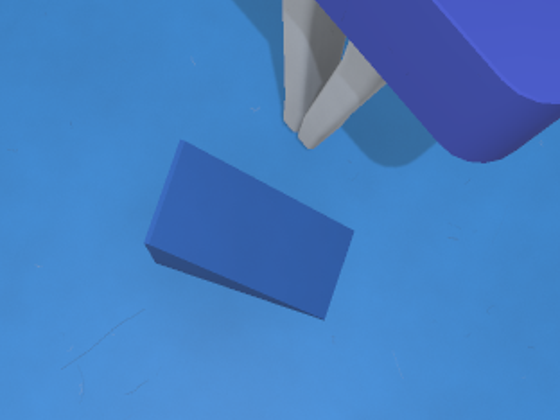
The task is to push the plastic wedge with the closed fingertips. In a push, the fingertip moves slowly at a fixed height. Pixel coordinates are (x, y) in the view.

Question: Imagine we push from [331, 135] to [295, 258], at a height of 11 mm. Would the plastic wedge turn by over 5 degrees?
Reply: Yes.
